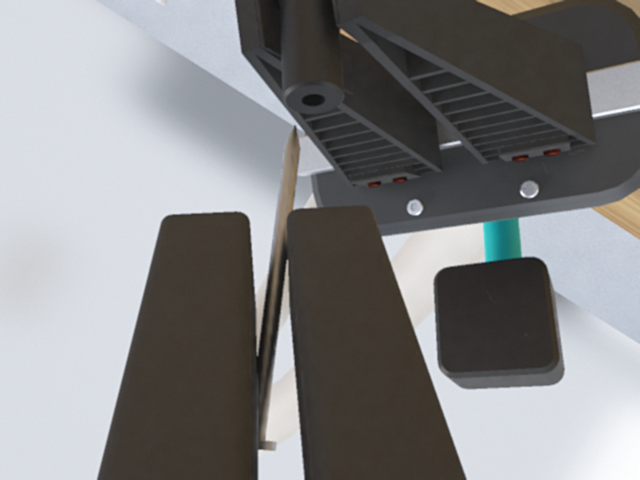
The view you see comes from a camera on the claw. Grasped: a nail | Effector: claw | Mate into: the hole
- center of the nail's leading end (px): (295, 125)
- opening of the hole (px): (313, 100)
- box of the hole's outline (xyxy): [301, 93, 325, 106]
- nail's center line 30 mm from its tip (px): (268, 340)
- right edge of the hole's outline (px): (325, 99)
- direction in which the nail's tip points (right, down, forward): [0.10, -0.95, 0.29]
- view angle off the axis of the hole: 60°
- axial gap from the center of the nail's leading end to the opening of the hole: 1 mm
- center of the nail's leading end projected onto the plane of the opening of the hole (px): (294, 120)
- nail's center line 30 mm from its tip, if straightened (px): (301, 341)

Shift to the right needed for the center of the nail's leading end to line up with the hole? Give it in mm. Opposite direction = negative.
3

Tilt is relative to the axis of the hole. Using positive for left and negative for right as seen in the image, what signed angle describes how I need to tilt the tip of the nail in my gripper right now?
8°

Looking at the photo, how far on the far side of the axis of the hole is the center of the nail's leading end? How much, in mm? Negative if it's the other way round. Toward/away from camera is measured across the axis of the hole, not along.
5

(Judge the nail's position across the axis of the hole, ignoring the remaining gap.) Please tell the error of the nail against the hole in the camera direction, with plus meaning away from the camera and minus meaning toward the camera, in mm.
+5 mm
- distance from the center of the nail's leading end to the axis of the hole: 6 mm
